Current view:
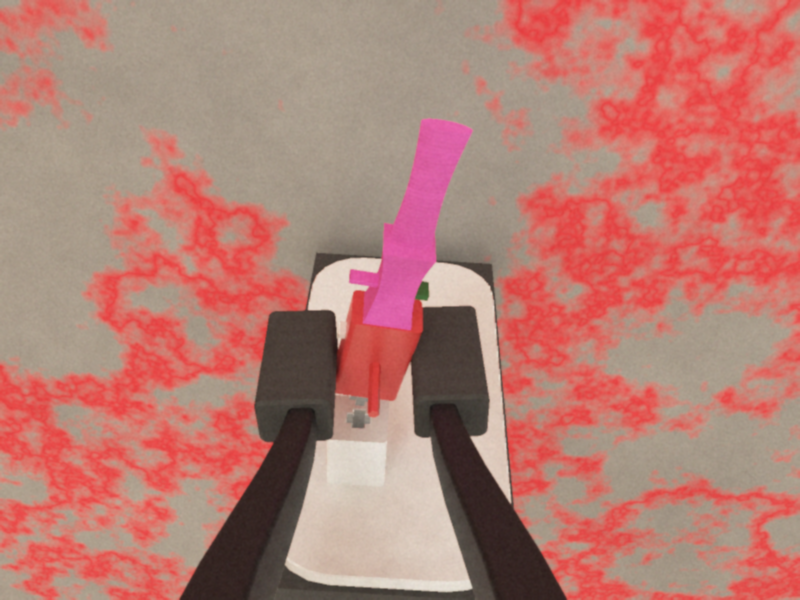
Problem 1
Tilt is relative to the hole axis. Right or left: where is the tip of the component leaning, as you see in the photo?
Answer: left

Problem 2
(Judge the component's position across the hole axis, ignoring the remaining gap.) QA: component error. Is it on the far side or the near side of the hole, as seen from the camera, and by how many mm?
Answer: Far side, 1.4 mm

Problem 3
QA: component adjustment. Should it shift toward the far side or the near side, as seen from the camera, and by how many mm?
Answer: Near side, 1.4 mm

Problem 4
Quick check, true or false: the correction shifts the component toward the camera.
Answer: True

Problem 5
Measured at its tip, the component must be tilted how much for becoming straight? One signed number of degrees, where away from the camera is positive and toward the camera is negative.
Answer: -9°

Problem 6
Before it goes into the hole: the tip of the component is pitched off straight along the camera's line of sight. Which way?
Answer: Away from the lens
